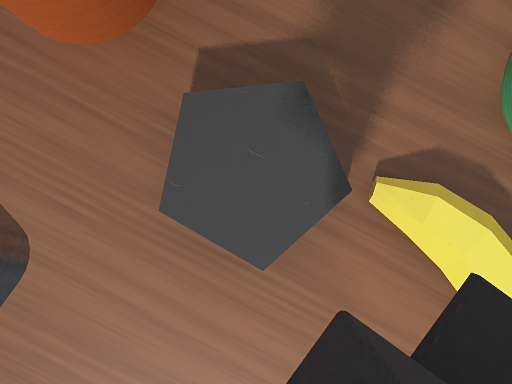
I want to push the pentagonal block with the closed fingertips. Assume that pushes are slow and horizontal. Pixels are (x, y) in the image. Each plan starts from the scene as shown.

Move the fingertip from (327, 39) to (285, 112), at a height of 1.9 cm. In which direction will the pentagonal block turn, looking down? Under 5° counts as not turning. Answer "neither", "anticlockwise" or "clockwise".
neither

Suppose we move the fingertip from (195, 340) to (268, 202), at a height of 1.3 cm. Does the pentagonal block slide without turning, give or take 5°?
No

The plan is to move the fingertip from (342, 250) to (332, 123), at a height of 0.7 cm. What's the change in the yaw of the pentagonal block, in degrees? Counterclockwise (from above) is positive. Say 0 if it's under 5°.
37

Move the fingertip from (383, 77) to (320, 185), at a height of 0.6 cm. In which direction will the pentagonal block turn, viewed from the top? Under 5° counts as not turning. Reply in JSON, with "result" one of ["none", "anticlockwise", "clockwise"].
{"result": "clockwise"}

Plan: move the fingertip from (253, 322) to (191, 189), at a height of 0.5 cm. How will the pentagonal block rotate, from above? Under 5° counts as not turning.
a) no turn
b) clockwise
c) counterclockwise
b

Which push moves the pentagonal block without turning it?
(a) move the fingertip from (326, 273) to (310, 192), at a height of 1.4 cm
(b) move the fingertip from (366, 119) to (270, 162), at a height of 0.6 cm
(b)

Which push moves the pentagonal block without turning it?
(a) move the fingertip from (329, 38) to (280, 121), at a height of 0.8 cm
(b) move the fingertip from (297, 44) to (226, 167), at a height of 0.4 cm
(a)
